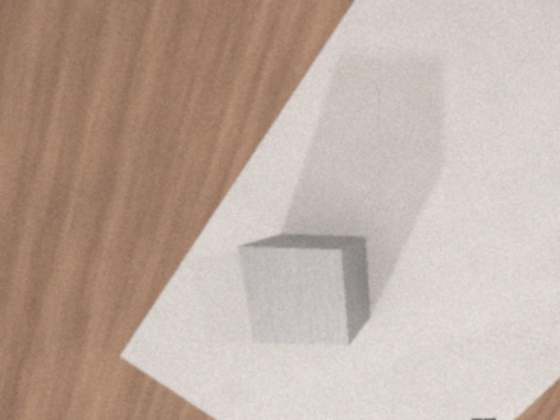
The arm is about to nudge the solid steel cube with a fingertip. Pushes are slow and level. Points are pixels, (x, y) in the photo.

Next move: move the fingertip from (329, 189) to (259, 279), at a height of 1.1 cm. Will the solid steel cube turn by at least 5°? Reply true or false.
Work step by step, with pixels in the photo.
In the photo, it goes mostly down.
The center of mass is at (312, 286). Projected to the push's height, it's at (321, 280).
The push's line passes left of the center of mass.
Pushing down, left of the center of mass, turns it counterclockwise.
Answer: true
